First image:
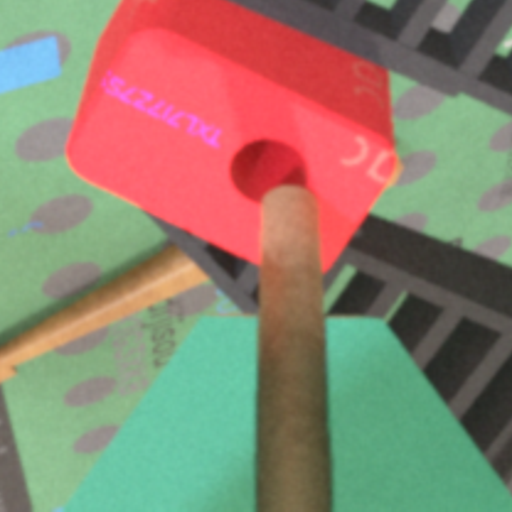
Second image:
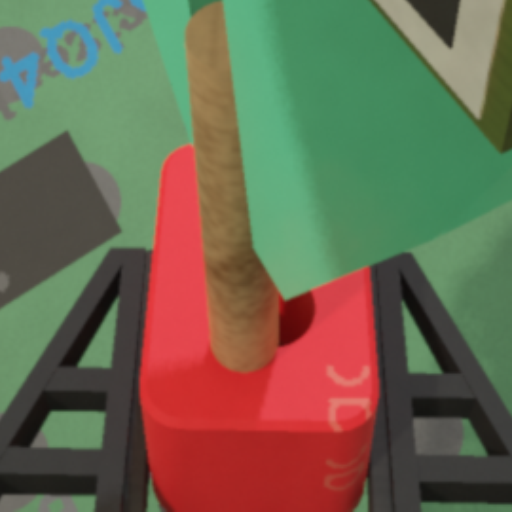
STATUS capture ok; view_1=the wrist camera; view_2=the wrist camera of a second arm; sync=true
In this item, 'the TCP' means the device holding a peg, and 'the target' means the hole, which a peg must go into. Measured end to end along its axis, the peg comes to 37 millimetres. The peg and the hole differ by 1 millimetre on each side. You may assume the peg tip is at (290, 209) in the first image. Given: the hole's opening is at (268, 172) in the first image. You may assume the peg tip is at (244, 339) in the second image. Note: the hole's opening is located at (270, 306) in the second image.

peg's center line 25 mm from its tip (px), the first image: (293, 453)
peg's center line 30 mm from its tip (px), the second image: (235, 106)
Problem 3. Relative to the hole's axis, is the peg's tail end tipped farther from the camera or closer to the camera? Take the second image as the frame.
closer
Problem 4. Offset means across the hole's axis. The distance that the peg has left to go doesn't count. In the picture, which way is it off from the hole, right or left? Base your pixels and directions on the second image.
left
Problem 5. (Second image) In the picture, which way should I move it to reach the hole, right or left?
right
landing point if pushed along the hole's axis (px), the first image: (290, 204)
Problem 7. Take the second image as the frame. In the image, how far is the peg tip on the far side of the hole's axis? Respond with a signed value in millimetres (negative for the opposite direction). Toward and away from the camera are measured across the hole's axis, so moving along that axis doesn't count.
-3.4
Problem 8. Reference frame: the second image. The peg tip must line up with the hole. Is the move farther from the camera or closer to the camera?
farther
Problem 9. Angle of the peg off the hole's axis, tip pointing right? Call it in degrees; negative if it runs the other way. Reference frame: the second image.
+1
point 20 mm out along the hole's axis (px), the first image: (257, 344)
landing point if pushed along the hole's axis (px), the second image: (244, 343)
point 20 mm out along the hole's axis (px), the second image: (273, 153)
